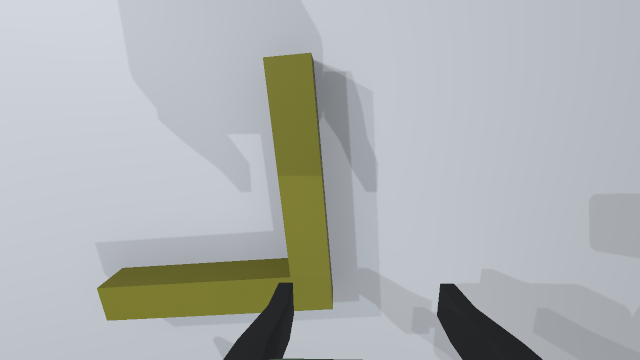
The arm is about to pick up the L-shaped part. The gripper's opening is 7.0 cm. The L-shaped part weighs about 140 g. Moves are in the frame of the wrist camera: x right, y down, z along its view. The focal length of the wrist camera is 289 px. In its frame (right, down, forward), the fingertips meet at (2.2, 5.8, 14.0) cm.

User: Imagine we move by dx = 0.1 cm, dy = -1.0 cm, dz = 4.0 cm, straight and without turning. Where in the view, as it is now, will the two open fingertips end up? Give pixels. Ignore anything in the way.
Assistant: (301, 256) and (414, 256)

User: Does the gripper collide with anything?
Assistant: Yes.
